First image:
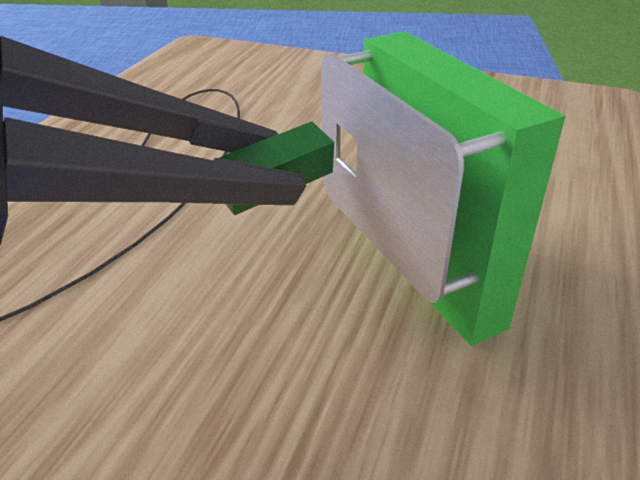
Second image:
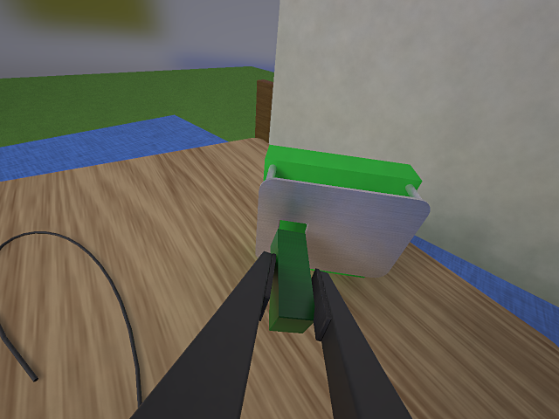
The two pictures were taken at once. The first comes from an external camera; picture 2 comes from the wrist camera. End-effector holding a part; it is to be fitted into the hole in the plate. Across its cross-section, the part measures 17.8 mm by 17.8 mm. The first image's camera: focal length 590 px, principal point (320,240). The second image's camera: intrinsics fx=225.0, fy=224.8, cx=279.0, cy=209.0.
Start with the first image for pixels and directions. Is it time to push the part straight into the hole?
No. Swing the part's tail end 7 degrees up in the image and 4 degrees away from the camera, pivoting on its tip. Turn it 10 degrees counterclockwise, as seen from its tail end. Move the part 4 mm down in the image and 1 mm towards the camera. Then guide it straight in.
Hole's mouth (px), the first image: (346,150)
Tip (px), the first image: (323,146)
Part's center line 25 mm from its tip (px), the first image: (276,166)
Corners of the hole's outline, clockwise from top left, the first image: (336,124), (356,141), (355,176), (336,158)
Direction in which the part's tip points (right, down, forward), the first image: [0.83, -0.41, 0.39]
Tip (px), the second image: (287,239)
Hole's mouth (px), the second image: (291,232)
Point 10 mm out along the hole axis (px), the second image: (291,243)
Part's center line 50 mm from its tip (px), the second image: (291,322)
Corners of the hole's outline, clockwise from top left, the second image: (280,220), (307,224), (302,243), (277,239)
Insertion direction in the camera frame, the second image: [0.10, -0.63, 0.77]
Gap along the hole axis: 10 mm
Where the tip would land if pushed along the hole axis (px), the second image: (288,228)
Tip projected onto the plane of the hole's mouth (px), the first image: (343,141)

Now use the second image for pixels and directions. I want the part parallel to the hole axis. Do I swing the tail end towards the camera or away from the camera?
Towards

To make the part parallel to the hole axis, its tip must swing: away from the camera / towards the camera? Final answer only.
Away
